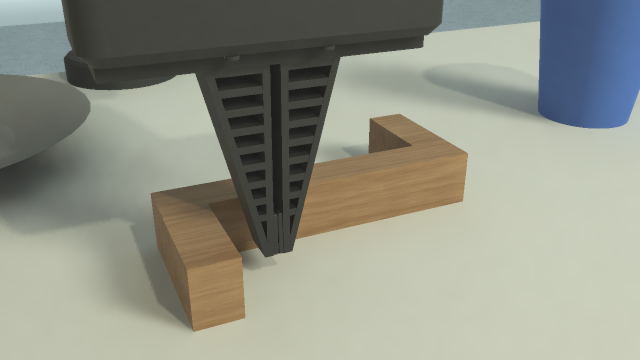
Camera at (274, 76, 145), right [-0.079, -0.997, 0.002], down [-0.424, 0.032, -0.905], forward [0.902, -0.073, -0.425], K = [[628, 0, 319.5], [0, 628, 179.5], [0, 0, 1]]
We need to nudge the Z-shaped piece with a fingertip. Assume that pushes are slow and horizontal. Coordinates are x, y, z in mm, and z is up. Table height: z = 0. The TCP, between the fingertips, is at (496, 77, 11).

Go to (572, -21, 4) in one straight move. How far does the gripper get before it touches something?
About 36 mm
